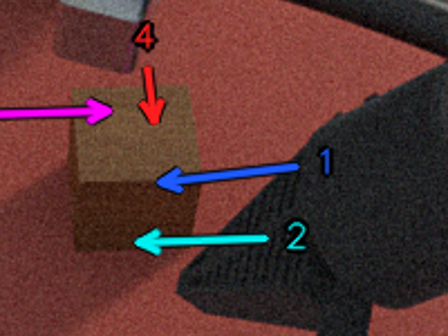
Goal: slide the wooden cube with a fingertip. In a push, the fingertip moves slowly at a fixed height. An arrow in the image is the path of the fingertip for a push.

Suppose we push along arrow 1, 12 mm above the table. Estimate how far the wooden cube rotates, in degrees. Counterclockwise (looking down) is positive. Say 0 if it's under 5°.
0
